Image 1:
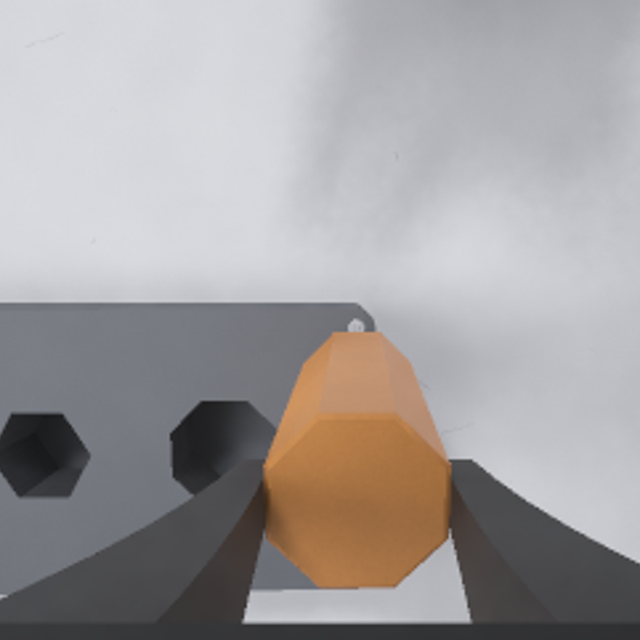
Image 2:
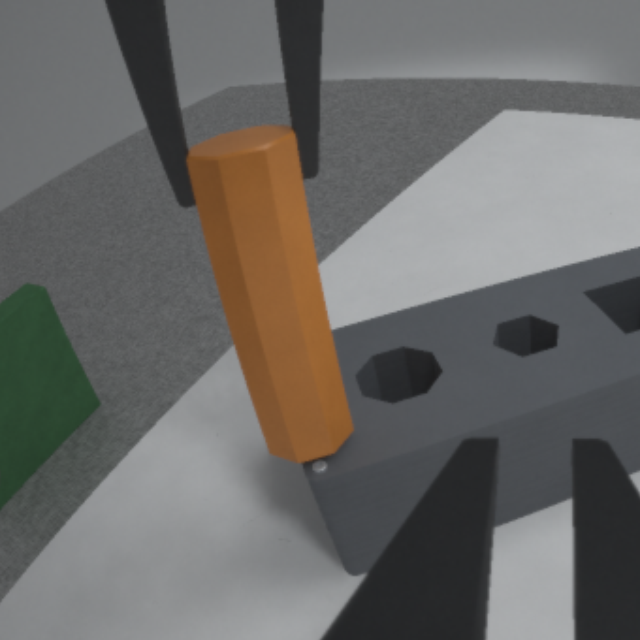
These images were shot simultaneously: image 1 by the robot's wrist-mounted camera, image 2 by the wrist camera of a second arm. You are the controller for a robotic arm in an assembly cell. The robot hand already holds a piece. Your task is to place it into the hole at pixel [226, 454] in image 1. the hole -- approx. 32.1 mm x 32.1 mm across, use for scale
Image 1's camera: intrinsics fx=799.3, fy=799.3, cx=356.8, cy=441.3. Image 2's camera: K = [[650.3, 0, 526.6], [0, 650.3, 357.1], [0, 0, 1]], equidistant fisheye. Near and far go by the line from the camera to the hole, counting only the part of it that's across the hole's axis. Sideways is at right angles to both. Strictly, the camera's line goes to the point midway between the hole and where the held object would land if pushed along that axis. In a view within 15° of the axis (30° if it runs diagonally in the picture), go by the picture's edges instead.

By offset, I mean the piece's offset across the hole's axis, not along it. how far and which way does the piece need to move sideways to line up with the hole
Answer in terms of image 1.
38.6 mm left

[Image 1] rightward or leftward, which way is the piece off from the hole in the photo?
rightward

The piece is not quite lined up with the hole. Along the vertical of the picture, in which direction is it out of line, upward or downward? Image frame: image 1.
Upward

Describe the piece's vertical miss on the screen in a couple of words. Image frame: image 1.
Too far up

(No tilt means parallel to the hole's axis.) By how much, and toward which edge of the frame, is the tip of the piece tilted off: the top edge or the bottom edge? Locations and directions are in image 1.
3° toward the top edge

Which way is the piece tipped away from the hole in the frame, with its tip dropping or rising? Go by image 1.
rising

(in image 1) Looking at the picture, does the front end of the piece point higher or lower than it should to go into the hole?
higher

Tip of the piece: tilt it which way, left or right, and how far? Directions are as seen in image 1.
2° to the left

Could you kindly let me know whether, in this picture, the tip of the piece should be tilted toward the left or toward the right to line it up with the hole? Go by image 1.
The tip should be tilted toward the left.

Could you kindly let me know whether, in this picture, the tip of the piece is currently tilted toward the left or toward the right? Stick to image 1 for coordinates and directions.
The tip is tilted toward the right.
